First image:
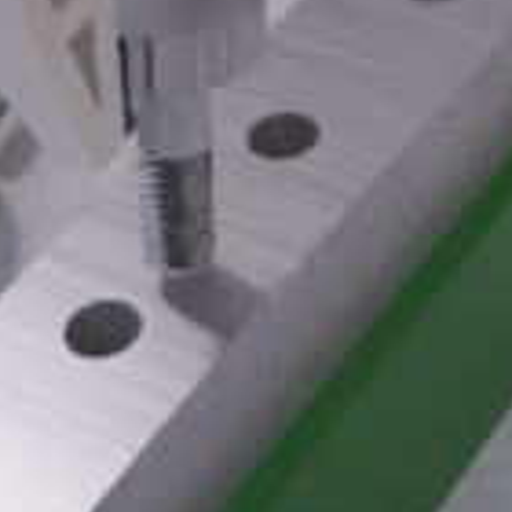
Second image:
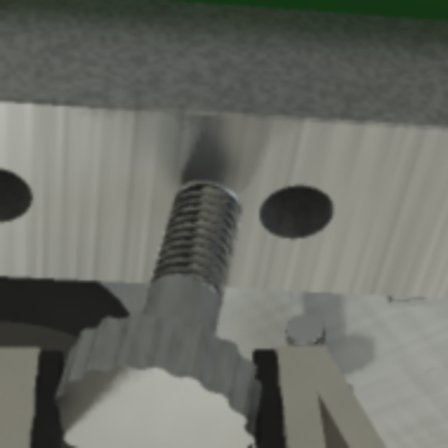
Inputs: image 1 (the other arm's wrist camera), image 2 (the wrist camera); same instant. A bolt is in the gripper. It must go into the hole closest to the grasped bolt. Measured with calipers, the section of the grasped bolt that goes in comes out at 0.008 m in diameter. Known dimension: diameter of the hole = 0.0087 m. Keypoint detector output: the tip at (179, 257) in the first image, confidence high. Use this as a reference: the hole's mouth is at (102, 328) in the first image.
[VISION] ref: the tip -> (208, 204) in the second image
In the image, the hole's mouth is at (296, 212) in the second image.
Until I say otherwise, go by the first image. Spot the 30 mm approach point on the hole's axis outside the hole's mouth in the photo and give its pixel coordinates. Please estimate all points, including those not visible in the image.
(45, 112)
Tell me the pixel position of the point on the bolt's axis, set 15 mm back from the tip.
(173, 136)
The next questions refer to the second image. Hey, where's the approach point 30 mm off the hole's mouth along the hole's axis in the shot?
(323, 426)
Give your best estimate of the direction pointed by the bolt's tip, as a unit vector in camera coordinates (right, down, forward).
[0.18, -0.70, 0.69]
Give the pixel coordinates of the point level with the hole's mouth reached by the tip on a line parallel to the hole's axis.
(207, 188)
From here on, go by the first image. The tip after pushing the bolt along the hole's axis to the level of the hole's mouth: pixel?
(182, 273)
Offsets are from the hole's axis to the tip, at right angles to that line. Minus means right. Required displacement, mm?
9.8 mm
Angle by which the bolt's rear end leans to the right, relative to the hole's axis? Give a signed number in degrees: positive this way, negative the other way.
8
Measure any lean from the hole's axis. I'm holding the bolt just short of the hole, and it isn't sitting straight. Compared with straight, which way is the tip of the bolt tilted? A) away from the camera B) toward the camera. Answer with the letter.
B
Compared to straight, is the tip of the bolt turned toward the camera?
Yes
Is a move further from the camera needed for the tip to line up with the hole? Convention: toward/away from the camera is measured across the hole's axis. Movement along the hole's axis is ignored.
no
